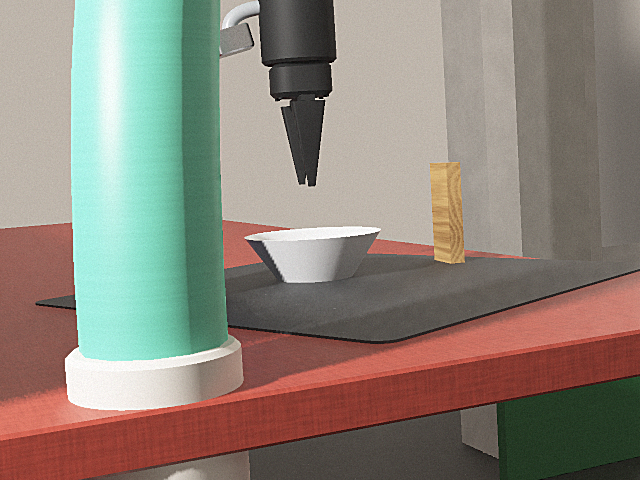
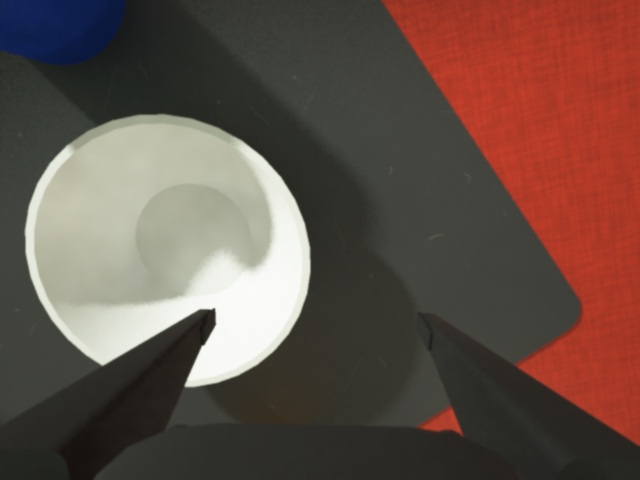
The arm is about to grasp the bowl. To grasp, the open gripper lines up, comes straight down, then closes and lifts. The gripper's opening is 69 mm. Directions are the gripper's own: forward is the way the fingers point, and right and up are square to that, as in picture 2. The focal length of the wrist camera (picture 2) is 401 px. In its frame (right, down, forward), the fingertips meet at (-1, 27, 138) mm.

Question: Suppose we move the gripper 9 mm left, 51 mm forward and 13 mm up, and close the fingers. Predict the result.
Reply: It swings in the fingers, since they grip too far from its center of mass.

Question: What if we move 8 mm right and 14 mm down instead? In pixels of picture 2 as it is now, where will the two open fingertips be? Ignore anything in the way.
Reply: (240, 352) and (435, 356)

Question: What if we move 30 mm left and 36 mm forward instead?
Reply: (167, 278) and (327, 282)

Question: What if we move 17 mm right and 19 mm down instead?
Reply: (266, 367) and (459, 371)

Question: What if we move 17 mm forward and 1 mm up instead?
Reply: (227, 296) and (406, 300)
